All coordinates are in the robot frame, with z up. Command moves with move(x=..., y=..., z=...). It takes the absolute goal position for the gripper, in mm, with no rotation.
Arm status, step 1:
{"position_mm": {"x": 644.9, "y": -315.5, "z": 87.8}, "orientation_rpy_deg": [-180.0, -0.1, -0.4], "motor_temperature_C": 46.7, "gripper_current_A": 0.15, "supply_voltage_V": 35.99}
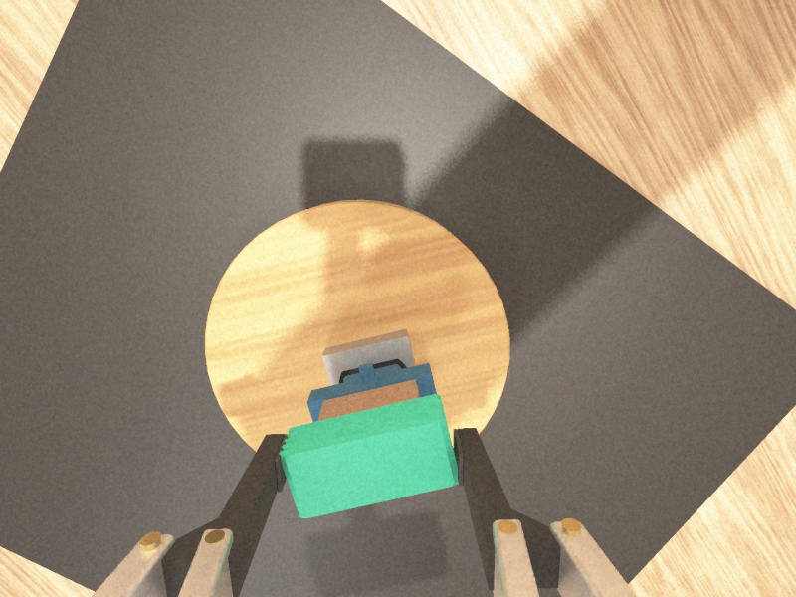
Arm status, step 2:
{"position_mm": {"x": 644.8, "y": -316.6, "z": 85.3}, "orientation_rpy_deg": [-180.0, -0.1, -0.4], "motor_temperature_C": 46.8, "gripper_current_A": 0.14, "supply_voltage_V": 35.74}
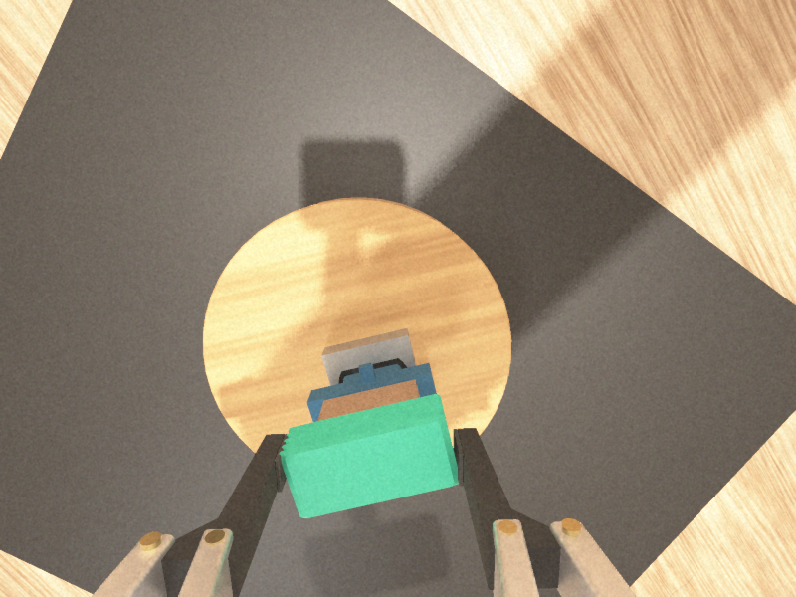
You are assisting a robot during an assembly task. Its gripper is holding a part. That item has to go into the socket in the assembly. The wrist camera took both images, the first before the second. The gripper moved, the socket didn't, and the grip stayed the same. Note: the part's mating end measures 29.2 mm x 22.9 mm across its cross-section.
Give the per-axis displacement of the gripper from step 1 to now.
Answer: {"x": -0.1, "y": -1.1, "z": -2.5}
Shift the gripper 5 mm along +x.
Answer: move(x=649.8, y=-316.6, z=85.3)
